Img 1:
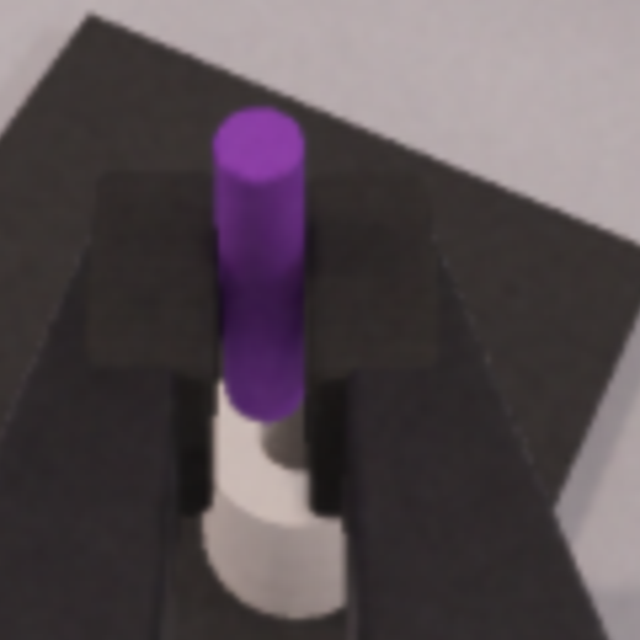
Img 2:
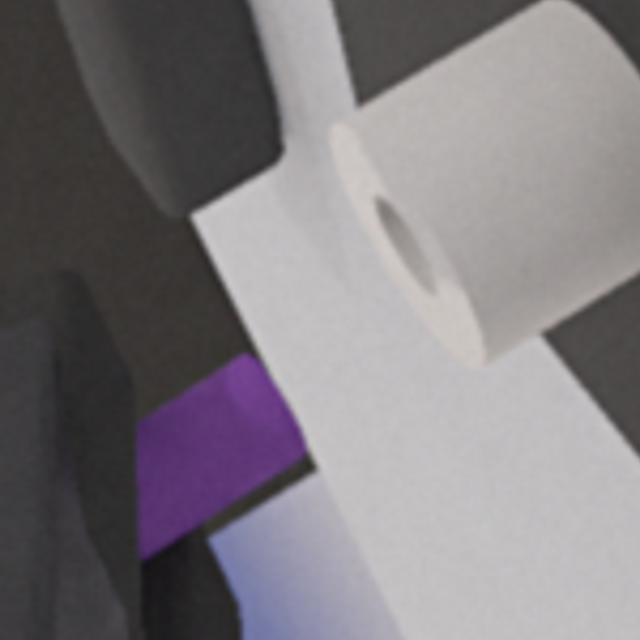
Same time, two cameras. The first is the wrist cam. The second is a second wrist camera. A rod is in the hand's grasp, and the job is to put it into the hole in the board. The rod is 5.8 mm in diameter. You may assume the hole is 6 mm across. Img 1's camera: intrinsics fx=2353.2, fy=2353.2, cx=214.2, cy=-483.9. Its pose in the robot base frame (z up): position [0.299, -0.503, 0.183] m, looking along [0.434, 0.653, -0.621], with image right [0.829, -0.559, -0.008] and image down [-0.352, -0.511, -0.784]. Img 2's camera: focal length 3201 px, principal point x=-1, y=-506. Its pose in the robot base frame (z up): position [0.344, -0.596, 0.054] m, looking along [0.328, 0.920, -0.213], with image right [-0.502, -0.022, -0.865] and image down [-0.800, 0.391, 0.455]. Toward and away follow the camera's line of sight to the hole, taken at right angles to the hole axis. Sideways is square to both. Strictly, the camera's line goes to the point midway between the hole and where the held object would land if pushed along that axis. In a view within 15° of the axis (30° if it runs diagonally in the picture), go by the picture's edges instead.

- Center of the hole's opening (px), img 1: x=297, y=434
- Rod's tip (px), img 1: x=264, y=387
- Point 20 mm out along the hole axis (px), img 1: x=301, y=280
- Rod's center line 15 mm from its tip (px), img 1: x=261, y=270
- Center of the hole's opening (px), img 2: x=405, y=245
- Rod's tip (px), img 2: x=278, y=401
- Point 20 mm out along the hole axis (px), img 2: x=80, y=441
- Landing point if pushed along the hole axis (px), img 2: x=442, y=301
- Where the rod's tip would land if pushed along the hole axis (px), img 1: x=263, y=462
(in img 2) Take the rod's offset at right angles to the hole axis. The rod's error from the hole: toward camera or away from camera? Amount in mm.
Toward camera, 1 mm.
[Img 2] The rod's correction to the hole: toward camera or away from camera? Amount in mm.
Away from camera, 1 mm.
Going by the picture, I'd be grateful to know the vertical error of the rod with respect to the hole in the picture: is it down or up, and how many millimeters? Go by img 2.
Down, 3 mm
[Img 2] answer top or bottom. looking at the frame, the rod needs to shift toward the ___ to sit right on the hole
top
